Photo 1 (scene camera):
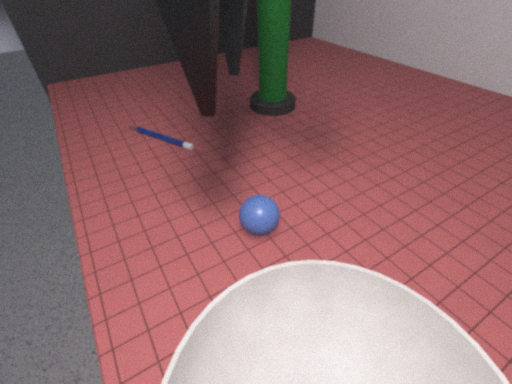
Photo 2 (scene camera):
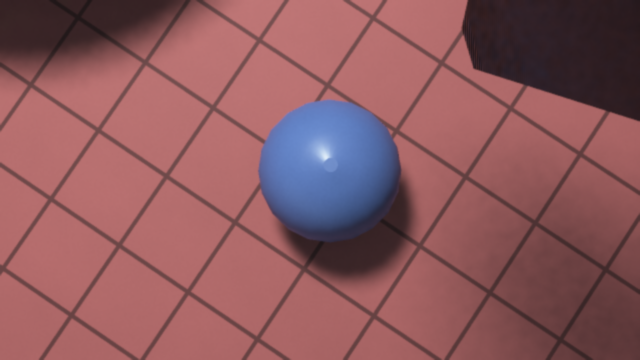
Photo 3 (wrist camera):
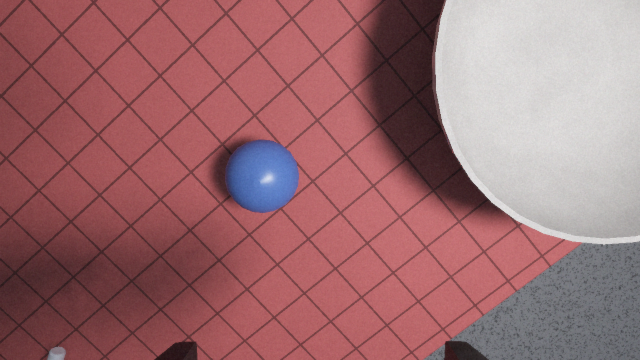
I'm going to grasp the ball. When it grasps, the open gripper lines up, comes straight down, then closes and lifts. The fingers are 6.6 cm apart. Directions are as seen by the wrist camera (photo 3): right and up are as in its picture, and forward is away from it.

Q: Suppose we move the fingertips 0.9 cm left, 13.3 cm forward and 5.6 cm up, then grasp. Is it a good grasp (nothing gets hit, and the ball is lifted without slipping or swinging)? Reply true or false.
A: false

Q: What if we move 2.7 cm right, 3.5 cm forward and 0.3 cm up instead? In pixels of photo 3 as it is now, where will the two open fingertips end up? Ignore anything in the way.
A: [303, 302] and [492, 301]
